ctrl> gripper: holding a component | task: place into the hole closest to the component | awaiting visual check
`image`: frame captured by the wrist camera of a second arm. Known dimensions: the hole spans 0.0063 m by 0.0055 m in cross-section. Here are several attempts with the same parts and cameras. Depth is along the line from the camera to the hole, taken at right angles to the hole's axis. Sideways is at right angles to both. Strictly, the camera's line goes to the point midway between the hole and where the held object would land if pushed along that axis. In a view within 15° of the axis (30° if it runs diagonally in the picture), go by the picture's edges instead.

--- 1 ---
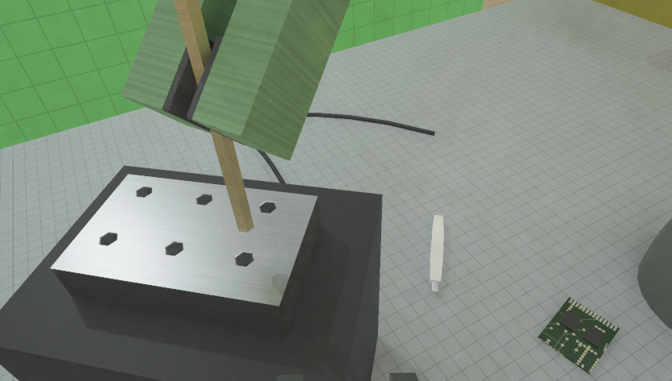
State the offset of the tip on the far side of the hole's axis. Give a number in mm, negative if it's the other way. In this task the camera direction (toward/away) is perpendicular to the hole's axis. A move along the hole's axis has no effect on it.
1

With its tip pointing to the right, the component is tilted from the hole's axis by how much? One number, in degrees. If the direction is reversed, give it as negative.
-0.1

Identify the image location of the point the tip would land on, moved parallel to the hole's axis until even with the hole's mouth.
(253, 253)

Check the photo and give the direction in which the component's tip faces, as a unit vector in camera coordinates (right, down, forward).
[0.04, 0.73, 0.69]

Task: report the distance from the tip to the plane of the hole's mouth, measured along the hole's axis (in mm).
13 mm

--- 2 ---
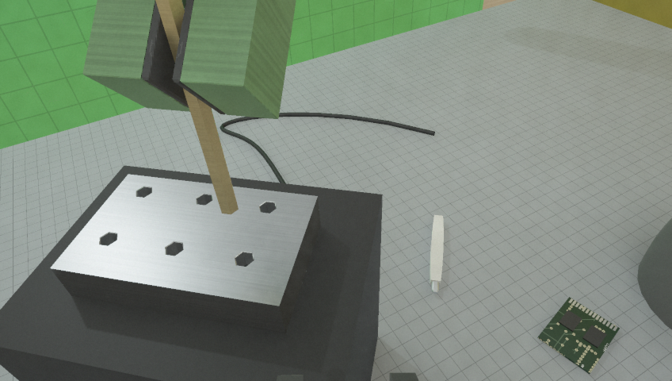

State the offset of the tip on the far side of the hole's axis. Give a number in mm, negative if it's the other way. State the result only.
0

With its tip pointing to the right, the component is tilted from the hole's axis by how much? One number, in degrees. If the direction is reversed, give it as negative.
0.0

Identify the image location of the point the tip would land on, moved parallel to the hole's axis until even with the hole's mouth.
(244, 258)

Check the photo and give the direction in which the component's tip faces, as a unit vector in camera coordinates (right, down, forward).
[0.05, 0.73, 0.68]

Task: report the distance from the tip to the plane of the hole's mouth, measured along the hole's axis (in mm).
23 mm

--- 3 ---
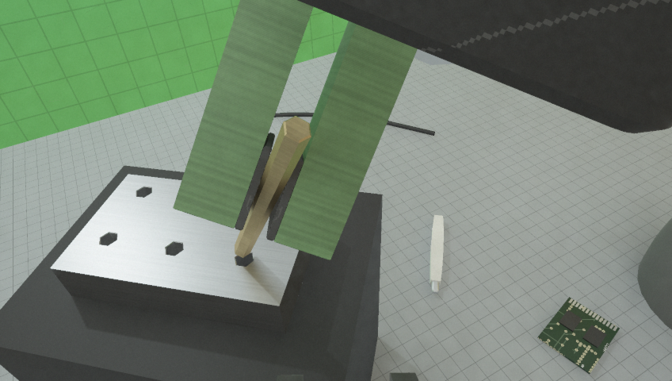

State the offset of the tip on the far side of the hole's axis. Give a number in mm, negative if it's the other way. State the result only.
1

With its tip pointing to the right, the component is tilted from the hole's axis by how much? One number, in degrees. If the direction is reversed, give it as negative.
-11.3

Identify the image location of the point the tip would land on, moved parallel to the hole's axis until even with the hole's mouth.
(243, 255)

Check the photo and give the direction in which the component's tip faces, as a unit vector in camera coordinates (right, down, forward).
[-0.31, 0.39, 0.87]

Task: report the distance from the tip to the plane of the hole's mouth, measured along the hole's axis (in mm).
3 mm

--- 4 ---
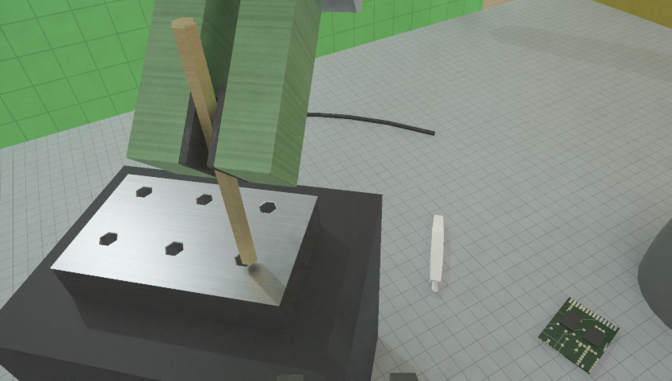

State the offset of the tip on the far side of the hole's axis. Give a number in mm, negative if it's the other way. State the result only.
-3

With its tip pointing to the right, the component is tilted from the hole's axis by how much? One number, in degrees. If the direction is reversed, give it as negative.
0.0

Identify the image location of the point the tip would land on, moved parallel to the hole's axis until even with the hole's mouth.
(250, 263)

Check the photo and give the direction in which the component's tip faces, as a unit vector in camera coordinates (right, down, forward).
[0.05, 0.73, 0.68]

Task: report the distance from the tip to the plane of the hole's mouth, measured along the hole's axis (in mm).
2 mm

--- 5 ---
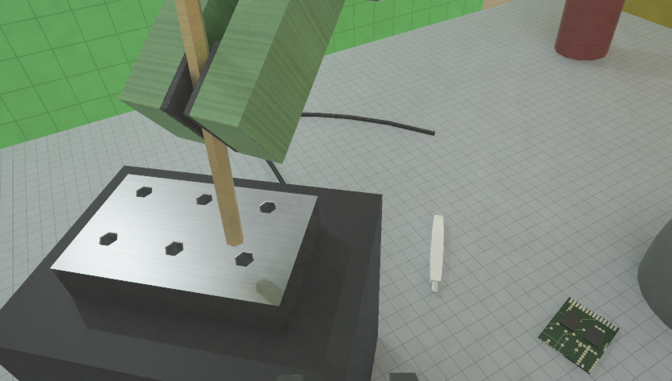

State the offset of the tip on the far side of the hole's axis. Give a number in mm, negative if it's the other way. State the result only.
-2

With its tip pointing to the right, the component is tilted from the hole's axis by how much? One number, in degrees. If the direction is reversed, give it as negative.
-4.0

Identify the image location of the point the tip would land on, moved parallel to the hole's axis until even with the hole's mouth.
(242, 263)

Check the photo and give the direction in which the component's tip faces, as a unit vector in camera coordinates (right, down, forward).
[0.02, 0.82, 0.57]

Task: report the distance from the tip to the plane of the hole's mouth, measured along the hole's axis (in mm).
11 mm

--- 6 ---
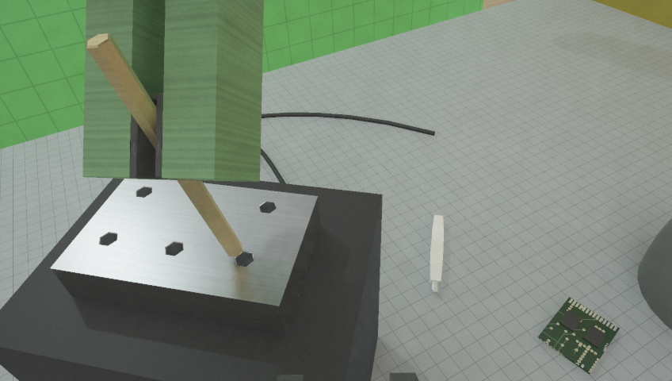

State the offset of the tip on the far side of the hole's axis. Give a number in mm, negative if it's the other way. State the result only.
2

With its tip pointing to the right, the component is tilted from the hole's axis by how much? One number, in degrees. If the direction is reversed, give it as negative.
10.2

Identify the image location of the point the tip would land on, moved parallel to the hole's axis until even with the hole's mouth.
(237, 256)

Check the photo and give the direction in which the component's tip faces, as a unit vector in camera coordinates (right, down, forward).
[0.19, 0.65, 0.74]

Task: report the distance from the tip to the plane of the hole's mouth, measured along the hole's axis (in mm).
3 mm

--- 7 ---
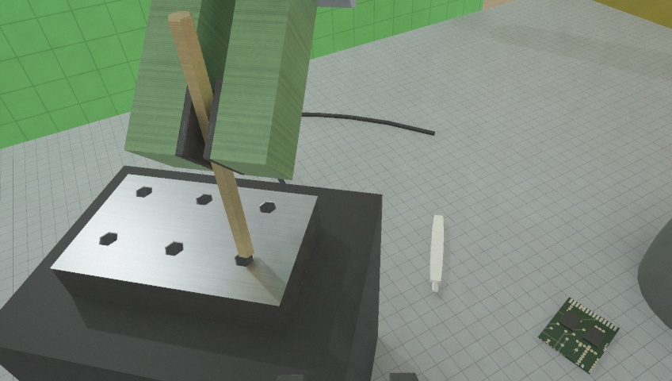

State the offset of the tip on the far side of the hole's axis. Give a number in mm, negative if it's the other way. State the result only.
0

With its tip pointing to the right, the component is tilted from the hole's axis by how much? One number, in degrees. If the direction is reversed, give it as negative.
0.0

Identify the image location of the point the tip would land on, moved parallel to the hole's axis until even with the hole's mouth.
(247, 257)

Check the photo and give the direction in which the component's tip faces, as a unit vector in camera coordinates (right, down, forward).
[0.05, 0.73, 0.68]

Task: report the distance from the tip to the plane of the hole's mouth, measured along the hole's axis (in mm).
3 mm

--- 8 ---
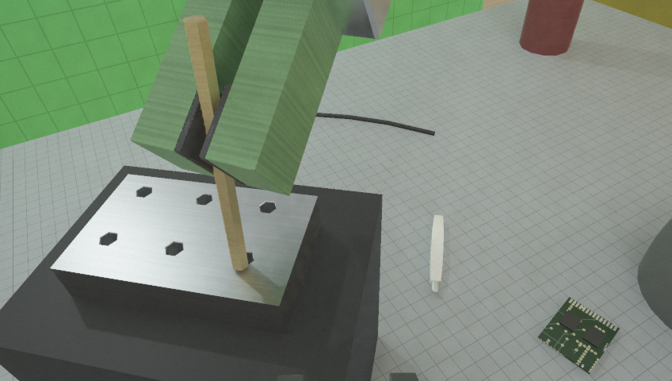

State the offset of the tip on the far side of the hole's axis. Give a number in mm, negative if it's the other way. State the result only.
-3

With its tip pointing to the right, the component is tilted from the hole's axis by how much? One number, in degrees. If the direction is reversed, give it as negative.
-4.6

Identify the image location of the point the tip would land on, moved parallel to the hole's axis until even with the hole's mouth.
(240, 266)

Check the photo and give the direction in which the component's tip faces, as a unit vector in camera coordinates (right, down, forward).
[0.01, 0.81, 0.59]

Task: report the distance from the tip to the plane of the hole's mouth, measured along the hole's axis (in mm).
0 mm
